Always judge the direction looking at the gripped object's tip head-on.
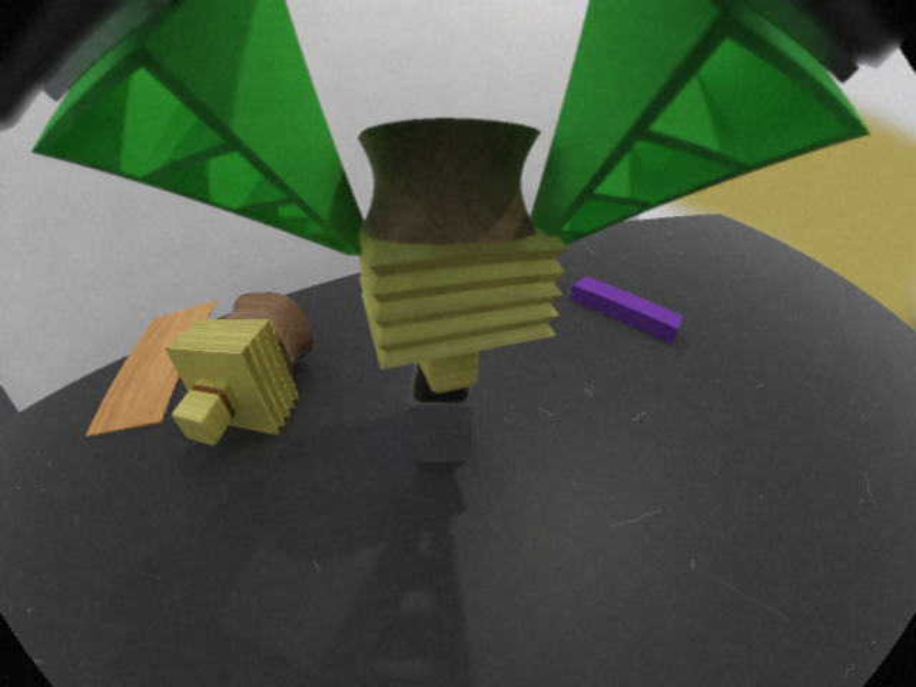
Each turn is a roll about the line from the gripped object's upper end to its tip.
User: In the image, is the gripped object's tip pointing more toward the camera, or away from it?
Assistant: away

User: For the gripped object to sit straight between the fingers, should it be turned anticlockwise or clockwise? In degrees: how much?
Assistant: anticlockwise, 20 deg

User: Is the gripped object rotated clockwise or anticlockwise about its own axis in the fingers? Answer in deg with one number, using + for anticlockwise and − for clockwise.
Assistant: -20
